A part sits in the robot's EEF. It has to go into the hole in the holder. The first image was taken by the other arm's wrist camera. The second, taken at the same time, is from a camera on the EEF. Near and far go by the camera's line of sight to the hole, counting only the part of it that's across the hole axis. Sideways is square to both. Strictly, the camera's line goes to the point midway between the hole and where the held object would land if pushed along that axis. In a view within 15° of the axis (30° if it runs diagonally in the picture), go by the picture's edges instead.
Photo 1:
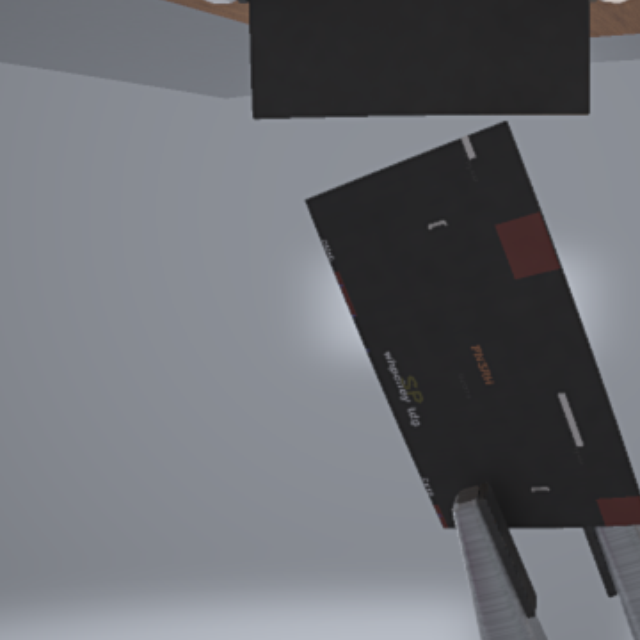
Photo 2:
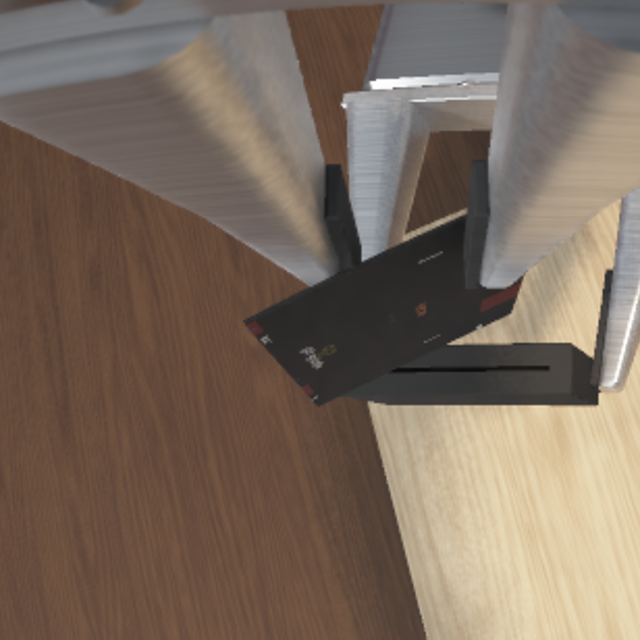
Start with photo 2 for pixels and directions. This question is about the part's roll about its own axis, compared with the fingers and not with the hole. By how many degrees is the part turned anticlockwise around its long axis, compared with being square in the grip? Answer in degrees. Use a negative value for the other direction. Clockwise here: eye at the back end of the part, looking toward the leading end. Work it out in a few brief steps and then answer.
Across its leading end, its midline runs from (322, 403) to (505, 314)
Square in the fingers, that would run from (312, 361) to (516, 356)
So it's rolled about 25° anticlockwise
Answer: +25
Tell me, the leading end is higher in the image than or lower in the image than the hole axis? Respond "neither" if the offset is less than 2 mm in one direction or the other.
neither
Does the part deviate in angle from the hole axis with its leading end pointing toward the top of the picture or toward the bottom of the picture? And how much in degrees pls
down, 11 degrees
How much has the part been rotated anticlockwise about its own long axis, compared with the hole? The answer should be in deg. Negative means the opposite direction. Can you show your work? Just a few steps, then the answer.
Across its leading end, its midline runs from (322, 403) to (505, 314)
Matched to the hole, that would run from (312, 355) to (516, 362)
So it's rolled about 29° anticlockwise
Answer: +29
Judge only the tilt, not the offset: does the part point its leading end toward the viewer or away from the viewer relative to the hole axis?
away
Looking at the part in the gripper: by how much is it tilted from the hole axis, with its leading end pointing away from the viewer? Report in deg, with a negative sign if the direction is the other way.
+19
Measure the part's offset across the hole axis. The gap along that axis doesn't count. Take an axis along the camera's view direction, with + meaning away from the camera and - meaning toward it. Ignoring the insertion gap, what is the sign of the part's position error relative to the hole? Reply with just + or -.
+
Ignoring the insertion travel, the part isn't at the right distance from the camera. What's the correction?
Bring it closer to the camera.
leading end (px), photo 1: (394, 163)
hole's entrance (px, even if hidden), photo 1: (420, 113)
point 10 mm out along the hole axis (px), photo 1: (421, 163)
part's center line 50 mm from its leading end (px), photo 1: (483, 389)
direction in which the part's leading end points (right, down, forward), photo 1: [-0.36, -0.93, -0.07]
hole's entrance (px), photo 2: (447, 369)
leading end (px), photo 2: (414, 358)
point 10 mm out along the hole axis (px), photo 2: (433, 364)
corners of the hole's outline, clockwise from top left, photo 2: (355, 369), (545, 365), (545, 371), (355, 373)
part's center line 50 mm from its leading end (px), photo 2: (408, 305)
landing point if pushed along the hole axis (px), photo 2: (428, 362)
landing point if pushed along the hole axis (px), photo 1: (393, 114)
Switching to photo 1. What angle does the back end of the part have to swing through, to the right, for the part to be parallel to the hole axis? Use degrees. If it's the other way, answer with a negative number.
-20
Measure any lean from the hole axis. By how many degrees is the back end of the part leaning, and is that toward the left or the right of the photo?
20°, toward the right.
